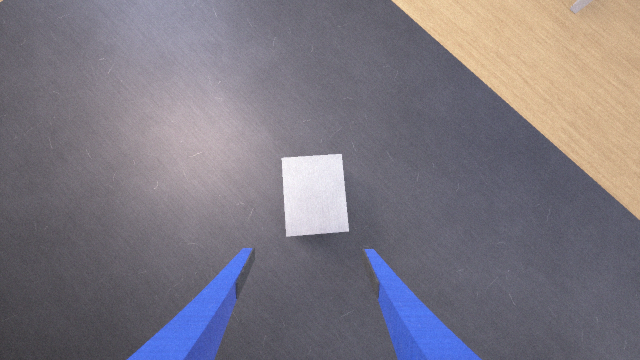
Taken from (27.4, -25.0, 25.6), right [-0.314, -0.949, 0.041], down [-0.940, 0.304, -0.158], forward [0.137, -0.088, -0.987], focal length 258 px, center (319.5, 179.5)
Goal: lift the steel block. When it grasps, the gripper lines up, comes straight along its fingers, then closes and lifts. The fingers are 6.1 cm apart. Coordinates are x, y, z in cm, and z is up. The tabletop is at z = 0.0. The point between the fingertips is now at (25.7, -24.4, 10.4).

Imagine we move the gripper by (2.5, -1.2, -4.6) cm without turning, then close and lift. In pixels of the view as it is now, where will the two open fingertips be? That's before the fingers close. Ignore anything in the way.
(274, 208) and (354, 209)

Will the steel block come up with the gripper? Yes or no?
No

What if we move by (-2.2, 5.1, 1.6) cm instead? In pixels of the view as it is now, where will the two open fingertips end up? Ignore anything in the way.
(156, 337) and (285, 336)

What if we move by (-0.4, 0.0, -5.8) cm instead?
(271, 249) and (349, 250)
